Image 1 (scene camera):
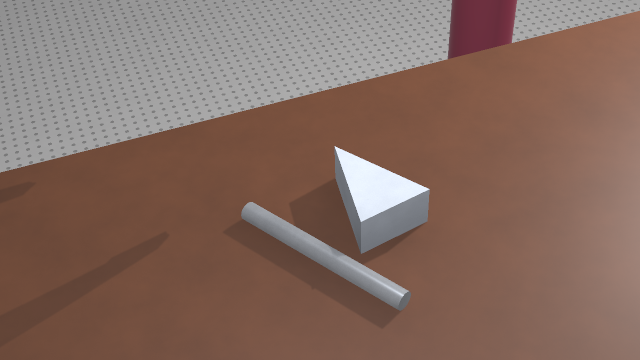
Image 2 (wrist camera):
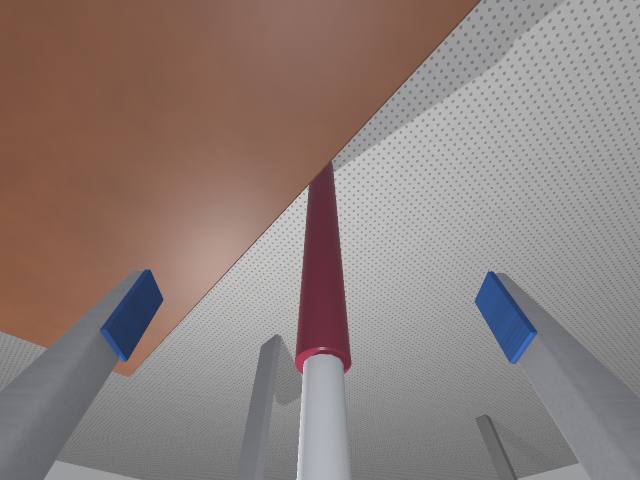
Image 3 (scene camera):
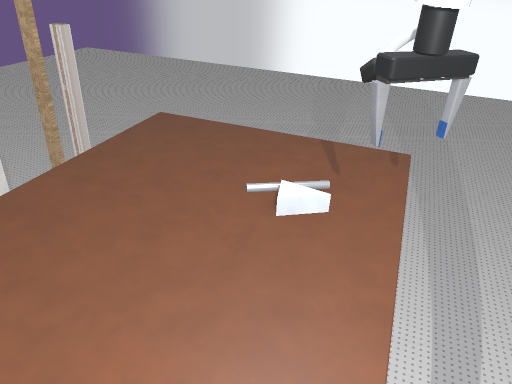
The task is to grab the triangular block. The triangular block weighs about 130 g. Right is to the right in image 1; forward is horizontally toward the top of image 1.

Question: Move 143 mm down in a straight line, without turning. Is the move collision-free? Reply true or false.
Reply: true
